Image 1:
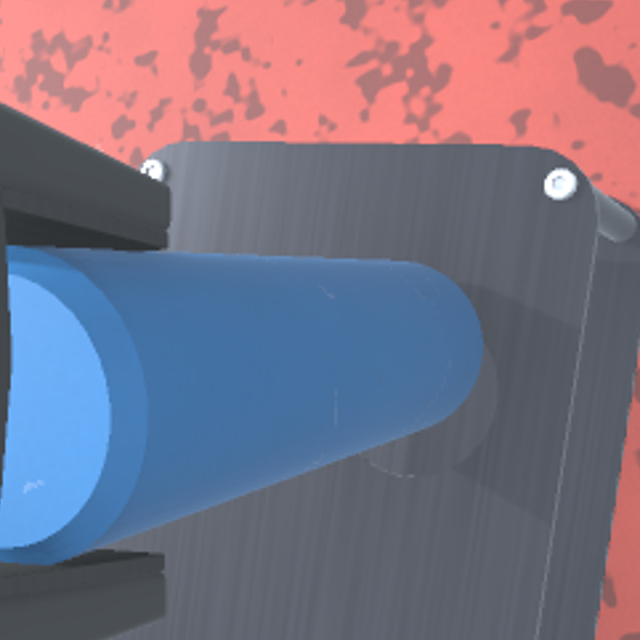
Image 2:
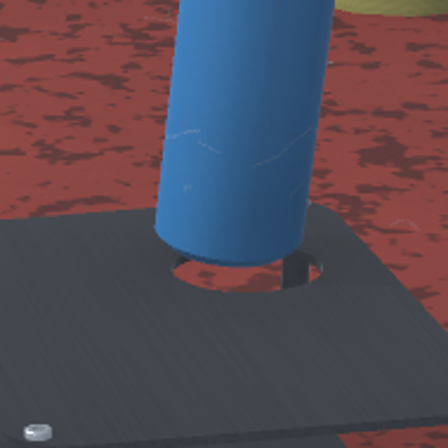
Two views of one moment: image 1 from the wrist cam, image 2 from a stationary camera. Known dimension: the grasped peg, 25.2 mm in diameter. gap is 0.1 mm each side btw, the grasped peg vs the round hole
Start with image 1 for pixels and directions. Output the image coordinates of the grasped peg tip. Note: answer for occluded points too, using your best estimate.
[399, 346]
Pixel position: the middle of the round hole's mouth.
[411, 391]
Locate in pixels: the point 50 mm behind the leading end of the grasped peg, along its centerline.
[267, 367]
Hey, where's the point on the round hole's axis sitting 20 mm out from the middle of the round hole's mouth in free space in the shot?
[361, 386]
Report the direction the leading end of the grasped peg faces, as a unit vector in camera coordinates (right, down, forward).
[0.53, -0.09, 0.85]
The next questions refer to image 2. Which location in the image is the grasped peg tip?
[227, 242]
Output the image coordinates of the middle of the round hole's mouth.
[246, 267]
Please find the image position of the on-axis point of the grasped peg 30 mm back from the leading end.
[247, 77]
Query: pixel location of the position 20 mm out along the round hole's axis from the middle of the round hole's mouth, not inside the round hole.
[249, 154]
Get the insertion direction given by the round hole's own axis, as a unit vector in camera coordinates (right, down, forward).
[0.06, 0.91, 0.42]
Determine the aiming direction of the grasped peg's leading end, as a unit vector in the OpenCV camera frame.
[-0.01, 0.86, 0.51]
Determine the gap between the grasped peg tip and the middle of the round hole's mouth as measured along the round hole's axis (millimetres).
2.7 mm
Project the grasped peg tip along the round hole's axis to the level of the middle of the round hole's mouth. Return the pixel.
[226, 257]
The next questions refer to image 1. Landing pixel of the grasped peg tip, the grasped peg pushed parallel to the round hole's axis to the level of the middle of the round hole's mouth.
[405, 348]
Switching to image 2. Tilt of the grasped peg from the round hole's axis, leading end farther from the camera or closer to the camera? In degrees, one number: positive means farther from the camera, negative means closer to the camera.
5
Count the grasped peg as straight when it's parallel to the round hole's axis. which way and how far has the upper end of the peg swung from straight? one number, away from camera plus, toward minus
-5°
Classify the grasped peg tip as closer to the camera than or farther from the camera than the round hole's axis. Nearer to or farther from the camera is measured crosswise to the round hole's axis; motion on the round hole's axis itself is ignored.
Farther
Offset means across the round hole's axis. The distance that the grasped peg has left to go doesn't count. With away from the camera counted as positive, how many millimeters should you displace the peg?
-5.7 mm
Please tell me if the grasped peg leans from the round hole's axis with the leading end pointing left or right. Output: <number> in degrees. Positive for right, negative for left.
-5
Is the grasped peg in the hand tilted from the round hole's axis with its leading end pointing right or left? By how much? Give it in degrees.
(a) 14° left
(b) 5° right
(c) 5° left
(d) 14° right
c
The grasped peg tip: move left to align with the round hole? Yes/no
No
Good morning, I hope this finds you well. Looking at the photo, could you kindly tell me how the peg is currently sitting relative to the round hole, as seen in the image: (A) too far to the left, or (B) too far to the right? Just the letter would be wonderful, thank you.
A
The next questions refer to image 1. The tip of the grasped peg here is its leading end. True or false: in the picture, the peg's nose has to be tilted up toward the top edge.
False
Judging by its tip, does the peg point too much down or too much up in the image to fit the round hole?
up
